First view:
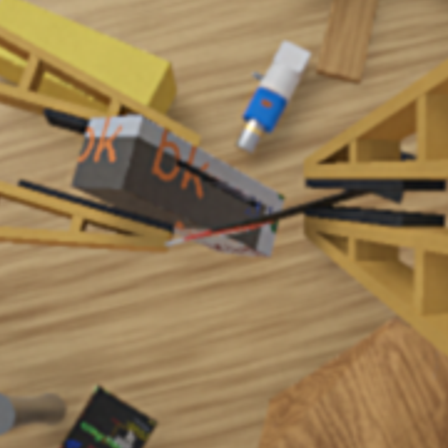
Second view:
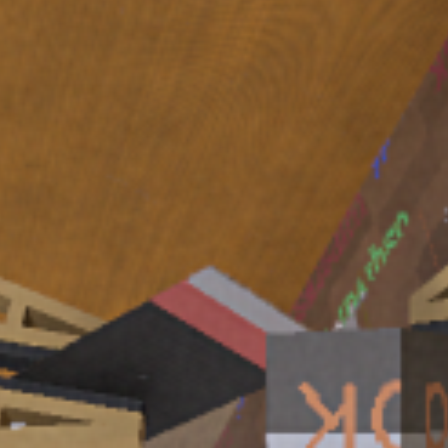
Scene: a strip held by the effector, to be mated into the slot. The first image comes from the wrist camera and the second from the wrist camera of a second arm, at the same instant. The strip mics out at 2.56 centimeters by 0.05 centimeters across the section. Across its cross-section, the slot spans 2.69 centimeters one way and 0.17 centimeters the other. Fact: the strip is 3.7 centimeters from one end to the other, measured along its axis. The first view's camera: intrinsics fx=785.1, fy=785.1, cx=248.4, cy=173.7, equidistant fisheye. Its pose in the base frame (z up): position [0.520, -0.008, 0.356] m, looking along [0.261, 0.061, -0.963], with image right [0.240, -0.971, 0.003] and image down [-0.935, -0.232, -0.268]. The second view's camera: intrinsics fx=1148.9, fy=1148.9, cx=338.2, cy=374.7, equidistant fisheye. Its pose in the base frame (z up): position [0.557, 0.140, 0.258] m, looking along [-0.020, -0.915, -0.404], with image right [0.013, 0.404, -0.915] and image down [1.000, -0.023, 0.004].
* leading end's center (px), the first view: (203, 237)
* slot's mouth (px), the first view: (220, 184)
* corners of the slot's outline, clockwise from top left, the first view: (179, 157), (259, 201), (257, 208), (176, 165)
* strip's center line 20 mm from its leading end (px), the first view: (292, 212)
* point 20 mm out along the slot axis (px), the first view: (295, 186)
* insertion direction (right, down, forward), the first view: [-0.76, -0.01, 0.65]
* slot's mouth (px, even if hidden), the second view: (369, 422)
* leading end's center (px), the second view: (280, 312)
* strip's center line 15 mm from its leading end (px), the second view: (192, 355)
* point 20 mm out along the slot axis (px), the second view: (236, 422)
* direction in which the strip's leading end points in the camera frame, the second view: [0.80, -0.35, -0.49]
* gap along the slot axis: 8 mm
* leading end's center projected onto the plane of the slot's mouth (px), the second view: (336, 309)
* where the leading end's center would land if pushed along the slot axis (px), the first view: (175, 235)
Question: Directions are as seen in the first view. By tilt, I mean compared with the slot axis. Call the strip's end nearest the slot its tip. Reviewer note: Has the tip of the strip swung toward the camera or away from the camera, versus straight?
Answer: The tip has swung 9.5° toward the camera.
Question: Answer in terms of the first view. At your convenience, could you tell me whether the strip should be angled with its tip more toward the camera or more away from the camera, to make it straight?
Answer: Away
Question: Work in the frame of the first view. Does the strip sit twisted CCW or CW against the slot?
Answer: It sits twisted 23.3° CCW.
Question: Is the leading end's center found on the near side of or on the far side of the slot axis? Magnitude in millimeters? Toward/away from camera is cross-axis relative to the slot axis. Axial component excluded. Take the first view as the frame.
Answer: near side, 12 mm
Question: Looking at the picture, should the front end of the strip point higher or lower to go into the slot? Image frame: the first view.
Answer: higher
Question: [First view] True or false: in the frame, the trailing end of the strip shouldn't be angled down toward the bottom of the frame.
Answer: False
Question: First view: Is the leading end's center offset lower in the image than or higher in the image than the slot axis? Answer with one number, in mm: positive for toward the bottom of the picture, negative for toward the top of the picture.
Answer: 11
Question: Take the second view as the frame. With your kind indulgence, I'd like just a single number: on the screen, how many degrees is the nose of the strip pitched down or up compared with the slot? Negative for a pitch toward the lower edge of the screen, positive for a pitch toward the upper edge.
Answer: +19.3°
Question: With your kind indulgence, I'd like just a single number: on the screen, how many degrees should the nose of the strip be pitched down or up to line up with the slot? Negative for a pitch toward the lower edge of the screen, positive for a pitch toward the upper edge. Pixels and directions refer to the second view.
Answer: -19.3°
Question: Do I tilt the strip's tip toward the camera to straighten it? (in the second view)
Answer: No.
